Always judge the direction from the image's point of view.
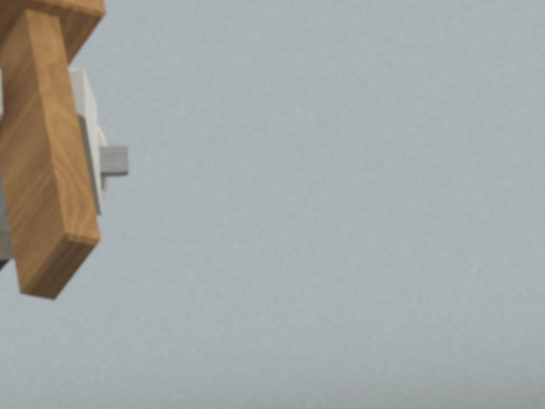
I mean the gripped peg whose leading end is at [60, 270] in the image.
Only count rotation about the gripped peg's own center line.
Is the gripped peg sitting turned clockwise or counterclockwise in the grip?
Clockwise
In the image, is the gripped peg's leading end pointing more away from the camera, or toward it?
Toward
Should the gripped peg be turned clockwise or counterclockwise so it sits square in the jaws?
Counterclockwise
